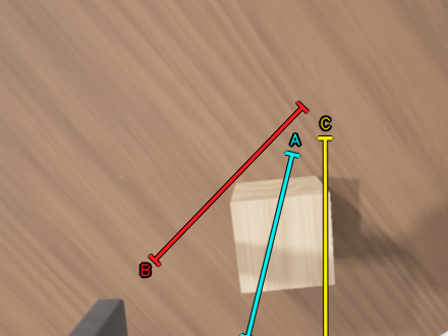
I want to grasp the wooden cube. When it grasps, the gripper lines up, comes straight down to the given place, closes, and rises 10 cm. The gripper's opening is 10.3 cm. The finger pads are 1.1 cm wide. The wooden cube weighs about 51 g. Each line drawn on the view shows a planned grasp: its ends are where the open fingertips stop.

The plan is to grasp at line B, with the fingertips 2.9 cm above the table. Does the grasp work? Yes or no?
No
